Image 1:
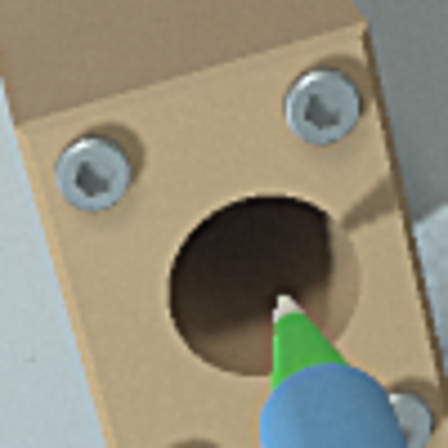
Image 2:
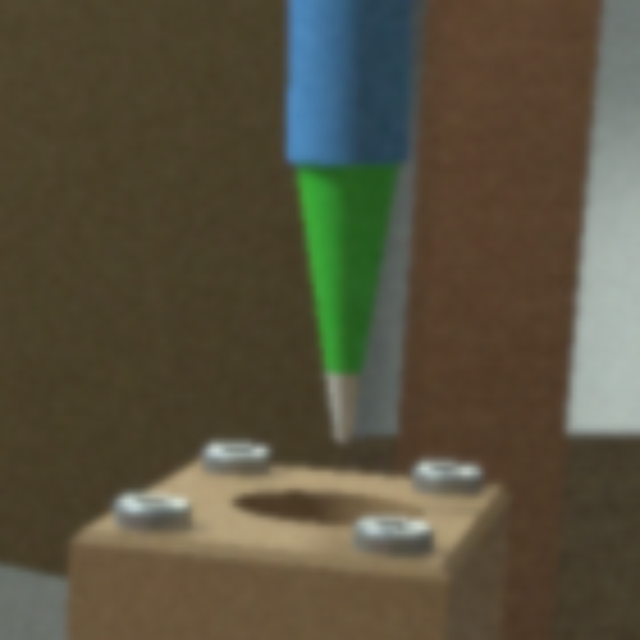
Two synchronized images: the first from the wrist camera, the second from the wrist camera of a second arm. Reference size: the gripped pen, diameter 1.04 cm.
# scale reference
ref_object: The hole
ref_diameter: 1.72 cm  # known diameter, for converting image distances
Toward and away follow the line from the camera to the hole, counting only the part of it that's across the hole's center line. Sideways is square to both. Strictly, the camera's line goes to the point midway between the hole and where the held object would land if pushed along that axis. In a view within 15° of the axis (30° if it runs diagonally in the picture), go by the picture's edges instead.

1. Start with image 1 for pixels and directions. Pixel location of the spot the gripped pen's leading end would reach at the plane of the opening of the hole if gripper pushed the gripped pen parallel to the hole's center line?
[271, 275]

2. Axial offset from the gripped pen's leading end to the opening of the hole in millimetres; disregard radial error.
5.9 mm

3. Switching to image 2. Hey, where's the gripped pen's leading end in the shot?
[343, 441]

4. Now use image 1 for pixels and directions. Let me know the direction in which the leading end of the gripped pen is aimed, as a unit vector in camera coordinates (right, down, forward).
[0.00, -0.45, 0.90]

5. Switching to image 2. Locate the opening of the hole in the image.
[327, 507]

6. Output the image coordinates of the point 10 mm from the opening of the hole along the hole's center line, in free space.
[334, 395]

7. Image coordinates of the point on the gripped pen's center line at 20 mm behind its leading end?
[347, 213]

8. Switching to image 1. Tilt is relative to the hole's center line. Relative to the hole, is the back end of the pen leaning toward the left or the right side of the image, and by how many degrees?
Toward the left side, 3 degrees

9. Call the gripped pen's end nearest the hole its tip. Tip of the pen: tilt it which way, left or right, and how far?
3° to the left

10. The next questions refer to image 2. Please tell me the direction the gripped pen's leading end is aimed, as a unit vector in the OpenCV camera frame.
[0.00, 0.98, 0.19]

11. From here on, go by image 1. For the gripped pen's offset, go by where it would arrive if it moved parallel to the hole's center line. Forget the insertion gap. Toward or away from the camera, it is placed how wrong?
Too much toward the camera

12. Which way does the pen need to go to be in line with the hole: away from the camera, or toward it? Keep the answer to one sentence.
It needs to go away from the camera.

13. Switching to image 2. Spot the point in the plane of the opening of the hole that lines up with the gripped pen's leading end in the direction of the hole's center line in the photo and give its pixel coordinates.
[339, 507]

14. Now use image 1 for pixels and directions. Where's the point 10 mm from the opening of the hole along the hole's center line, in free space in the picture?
[284, 329]

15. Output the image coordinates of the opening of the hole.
[264, 287]

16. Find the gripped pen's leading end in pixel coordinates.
[283, 300]

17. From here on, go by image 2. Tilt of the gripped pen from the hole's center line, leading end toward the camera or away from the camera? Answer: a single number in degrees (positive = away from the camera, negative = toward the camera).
+1
